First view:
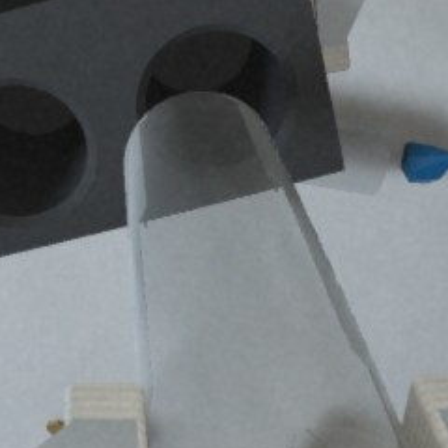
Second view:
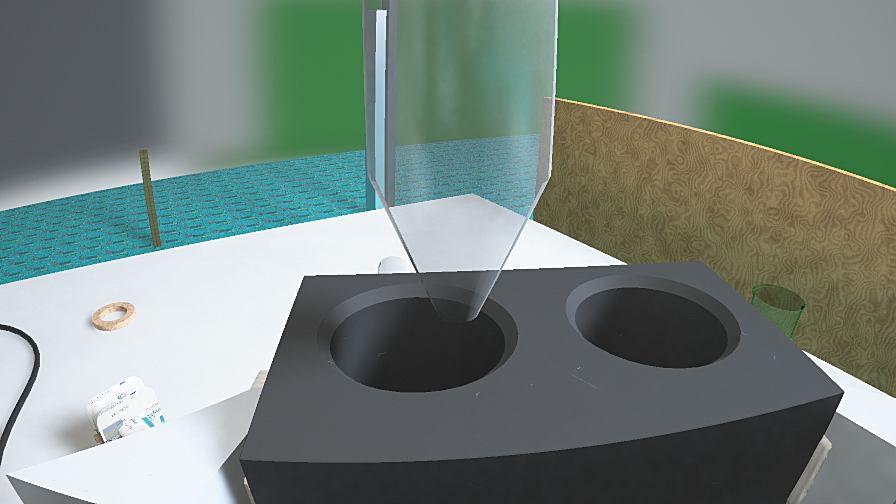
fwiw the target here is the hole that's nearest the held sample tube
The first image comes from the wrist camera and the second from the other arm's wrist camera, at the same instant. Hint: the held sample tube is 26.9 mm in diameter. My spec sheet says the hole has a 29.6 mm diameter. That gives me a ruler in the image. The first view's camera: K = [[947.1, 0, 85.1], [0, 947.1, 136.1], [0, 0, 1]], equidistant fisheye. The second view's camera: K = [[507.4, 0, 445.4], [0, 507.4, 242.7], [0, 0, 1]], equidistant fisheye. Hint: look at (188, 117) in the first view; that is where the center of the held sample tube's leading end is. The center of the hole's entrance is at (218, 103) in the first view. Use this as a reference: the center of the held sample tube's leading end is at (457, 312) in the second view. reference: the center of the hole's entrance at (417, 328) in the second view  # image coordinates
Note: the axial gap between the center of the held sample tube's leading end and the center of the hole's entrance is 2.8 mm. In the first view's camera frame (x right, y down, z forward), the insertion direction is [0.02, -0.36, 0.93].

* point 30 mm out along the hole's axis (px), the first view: (238, 159)
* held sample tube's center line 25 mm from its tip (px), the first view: (200, 165)
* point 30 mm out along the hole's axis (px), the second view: (413, 150)
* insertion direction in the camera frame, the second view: [0.00, 0.92, 0.38]
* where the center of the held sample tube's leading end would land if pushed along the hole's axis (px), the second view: (457, 326)
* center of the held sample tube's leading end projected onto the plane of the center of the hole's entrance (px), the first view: (187, 113)
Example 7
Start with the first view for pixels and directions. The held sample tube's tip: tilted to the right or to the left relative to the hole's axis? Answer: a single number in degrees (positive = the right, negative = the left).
0
